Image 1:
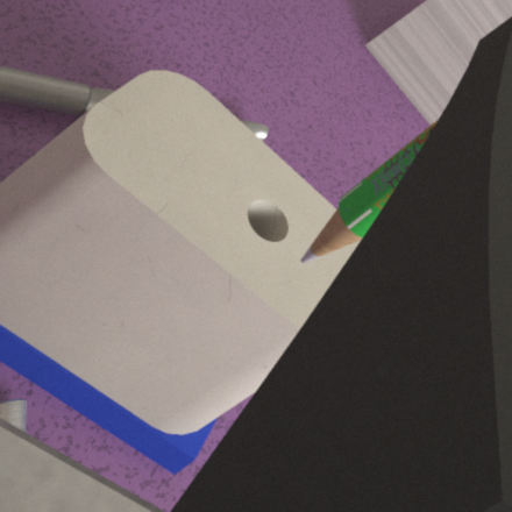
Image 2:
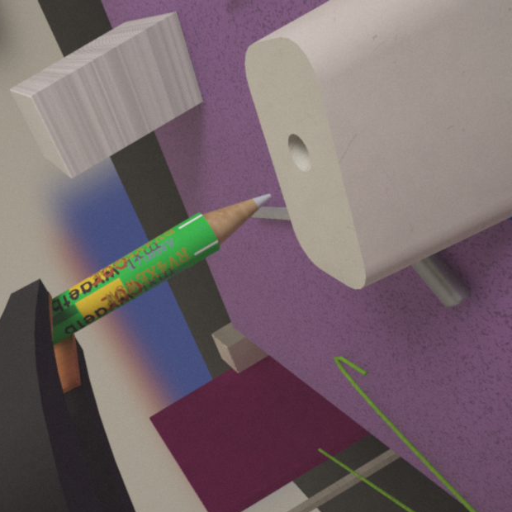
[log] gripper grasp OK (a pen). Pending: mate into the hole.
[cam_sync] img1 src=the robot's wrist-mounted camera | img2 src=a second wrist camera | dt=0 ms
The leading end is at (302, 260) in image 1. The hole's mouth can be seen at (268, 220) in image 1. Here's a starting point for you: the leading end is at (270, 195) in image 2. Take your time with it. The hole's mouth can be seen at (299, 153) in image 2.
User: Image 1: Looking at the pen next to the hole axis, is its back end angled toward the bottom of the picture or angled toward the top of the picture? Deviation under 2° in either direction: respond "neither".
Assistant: up
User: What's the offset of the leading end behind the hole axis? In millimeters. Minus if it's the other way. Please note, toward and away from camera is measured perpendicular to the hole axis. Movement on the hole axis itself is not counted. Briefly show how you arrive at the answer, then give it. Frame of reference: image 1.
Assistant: Image 1: leading end at (302, 260), hole at (268, 220)
Image 2: leading end at (270, 195), hole at (299, 153)
Let g be the gap along the axis, d the offset away from image 1's camera, and s the offset downward in image 1
s ≈ 11.3 mm
In image 1 it looks 0.2 mm out along the axis: 0.78 g + 0.62 d - 0.03 s = 0.2
In image 2 it looks 5.6 mm across the axis (down is positive): -0.59 d - 0.81 s = 5.6
Solving: g = 20.6 mm, d = -25.0 mm
So: -25.0
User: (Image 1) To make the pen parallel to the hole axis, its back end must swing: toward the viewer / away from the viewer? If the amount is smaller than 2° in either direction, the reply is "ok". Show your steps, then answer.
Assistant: Leading end at (302, 260)
20 mm back along its center line: (375, 204)
If it were straight, that would be at (379, 207)
The difference has a component of 1.4 px toward the viewer
At about 2.98 px/mm, that's 1.4 / 2.98 = 0.5 mm
Its back end leans asin(0.5 / 20) = 1° that way, so its leading end points away from the viewer
So: ok
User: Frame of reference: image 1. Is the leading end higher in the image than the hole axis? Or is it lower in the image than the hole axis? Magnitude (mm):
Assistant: lower, 11.3 mm
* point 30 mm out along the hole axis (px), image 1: (362, 152)
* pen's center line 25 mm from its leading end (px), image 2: (175, 251)
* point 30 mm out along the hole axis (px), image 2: (202, 204)
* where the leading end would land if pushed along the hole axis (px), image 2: (355, 151)
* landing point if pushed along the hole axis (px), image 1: (228, 313)
